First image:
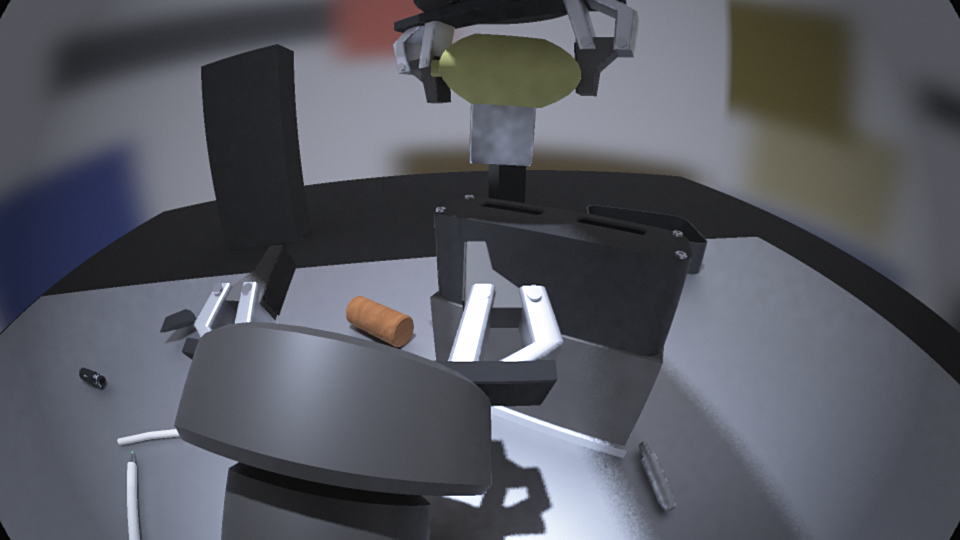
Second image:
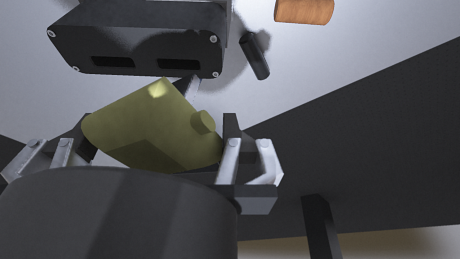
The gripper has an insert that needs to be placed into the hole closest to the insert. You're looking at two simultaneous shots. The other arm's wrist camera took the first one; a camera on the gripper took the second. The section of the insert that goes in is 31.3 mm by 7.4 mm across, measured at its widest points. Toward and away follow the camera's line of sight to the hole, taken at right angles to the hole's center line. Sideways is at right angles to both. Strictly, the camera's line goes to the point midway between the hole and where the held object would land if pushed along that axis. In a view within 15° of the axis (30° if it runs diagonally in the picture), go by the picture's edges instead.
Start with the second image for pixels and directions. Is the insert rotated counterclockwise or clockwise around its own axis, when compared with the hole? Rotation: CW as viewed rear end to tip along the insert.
counterclockwise

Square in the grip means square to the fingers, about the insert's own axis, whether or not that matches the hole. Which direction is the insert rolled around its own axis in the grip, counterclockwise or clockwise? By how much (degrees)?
30° counterclockwise

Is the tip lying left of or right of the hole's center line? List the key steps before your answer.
Tip at (180,84), hole at (178,65)
Gap along the axis ≈ 22.6 mm
Pushed straight in, it lands at (186,65)
Its miss has a component of 7.9 px right
Scale that way ≈ 1.38 px/mm
Offset = 7.9 / 1.38 = 5.7 mm
=> right

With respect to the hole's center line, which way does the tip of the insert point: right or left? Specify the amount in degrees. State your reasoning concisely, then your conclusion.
Tip at (180,84)
50 mm back along its center line: (155,142)
If it were straight, that would be at (160,143)
The difference has a component of 5.8 px left
At about 1.96 px/mm, that's 5.8 / 1.96 = 3.0 mm
Its rear end leans asin(3.0 / 50) = 3° that way, so its tip points right
=> 3° right

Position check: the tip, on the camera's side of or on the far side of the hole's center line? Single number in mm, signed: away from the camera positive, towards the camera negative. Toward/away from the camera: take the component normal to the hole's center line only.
-3.2

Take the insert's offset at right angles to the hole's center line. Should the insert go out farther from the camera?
Yes
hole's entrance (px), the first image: (511,207)
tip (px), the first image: (500,163)
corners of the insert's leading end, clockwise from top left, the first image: (470,160), (528,163), (530,166), (470,163)
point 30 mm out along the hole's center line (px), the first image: (512,149)
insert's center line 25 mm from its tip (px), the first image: (502,113)
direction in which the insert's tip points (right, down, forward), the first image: [-0.04, 0.87, 0.49]
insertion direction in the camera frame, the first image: [0.00, 0.89, 0.45]
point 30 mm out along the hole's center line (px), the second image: (168,91)
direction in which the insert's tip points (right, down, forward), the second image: [0.11, -0.77, 0.63]
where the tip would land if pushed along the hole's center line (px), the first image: (499,206)

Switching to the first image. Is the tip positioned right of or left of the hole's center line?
left

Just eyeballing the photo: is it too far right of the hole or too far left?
It's too far left.
